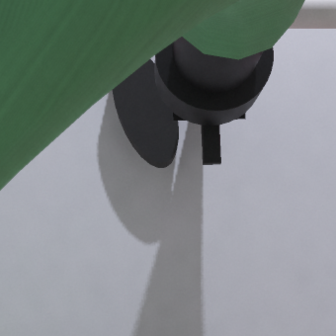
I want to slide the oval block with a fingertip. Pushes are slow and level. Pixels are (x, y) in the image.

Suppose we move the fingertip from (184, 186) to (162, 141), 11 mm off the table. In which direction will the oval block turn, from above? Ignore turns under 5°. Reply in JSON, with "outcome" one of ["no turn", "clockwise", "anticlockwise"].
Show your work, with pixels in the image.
In the image, it goes mostly up.
The center of mass is at (144, 106).
The push's line passes through the center of mass.
Pushing up, through the center of mass, slides it with almost no turn.
Answer: {"outcome": "no turn"}
